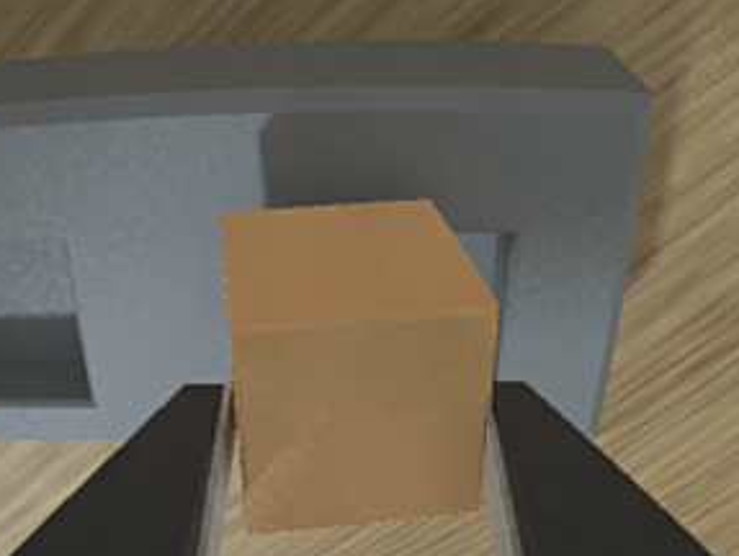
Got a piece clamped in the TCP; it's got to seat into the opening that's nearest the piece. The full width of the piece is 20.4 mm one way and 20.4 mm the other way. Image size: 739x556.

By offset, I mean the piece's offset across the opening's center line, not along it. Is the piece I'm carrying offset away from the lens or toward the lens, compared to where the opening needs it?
It's offset toward the lens.
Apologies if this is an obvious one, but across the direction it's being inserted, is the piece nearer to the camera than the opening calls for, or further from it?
nearer
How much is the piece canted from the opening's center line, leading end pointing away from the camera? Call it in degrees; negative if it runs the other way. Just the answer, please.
3
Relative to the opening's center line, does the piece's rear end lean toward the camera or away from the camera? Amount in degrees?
3 degrees toward
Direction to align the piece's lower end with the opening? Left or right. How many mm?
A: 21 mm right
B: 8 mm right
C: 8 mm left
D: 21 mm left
B
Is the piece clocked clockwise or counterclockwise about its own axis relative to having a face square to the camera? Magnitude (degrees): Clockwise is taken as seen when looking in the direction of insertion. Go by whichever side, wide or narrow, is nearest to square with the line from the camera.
14 degrees clockwise
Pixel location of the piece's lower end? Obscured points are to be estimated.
[327, 298]
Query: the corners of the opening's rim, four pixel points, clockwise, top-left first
[307, 236], [513, 235], [495, 401], [312, 402]
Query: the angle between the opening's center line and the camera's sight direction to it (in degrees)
33
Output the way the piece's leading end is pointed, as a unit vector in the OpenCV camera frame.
[-0.06, -0.52, 0.85]
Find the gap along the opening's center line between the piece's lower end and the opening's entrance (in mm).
5
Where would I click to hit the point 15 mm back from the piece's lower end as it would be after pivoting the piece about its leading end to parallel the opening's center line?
[327, 385]
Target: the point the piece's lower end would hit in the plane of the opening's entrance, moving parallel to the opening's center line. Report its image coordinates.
[327, 273]
